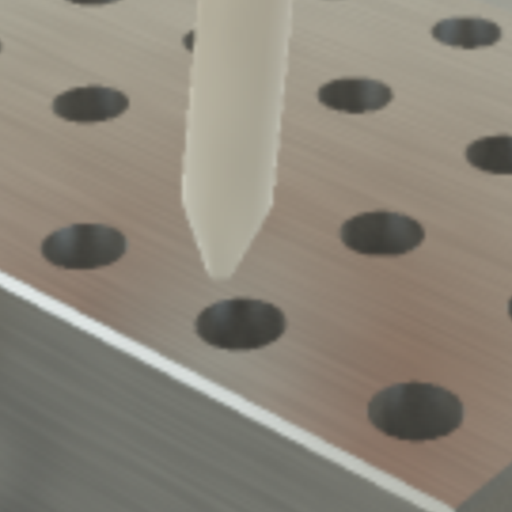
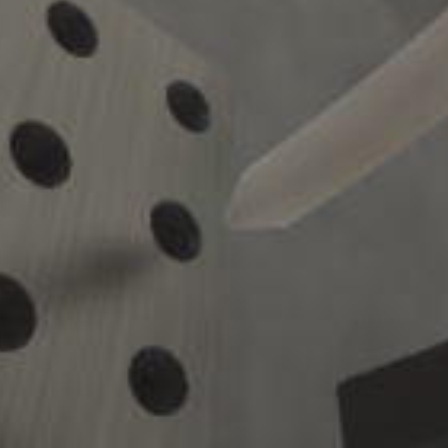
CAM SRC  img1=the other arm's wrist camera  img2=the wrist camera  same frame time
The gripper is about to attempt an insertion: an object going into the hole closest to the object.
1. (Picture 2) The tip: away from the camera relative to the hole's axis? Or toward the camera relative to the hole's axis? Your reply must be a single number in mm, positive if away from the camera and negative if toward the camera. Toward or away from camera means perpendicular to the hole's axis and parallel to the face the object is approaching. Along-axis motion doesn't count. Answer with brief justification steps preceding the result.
Picture 2: tip at (229, 221), hole at (176, 230)
Picture 1: tip at (219, 274), hole at (240, 323)
Let g be the gap along the axis, d the offset away from picture 2's camera, and s the offset downward in picture 2
s ≈ 3.0 mm
In picture 2 it looks 10.0 mm out along the axis: 0.76 g + 0.65 d - 0.01 s = 10.0
In picture 1 it looks 7.4 mm out along the axis: 0.83 g - 0.56 d + 0.01 s = 7.4
Solving: g = 10.8 mm, d = 2.8 mm
So: 2.8
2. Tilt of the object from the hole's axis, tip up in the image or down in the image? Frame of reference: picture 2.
down
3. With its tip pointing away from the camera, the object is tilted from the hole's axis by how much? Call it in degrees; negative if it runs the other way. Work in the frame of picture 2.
7
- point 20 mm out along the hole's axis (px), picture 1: (239, 212)
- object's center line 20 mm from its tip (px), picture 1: (231, 151)
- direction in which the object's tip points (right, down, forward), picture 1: [-0.11, 0.95, 0.30]
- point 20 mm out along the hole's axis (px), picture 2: (249, 195)
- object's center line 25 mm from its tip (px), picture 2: (313, 165)
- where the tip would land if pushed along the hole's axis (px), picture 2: (190, 239)
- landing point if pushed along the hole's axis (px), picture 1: (220, 334)
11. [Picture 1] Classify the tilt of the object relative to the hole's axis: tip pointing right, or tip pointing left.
left
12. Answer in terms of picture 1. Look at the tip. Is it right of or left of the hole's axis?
left
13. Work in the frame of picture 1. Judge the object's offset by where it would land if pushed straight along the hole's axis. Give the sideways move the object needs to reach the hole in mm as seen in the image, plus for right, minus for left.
+3.1 mm
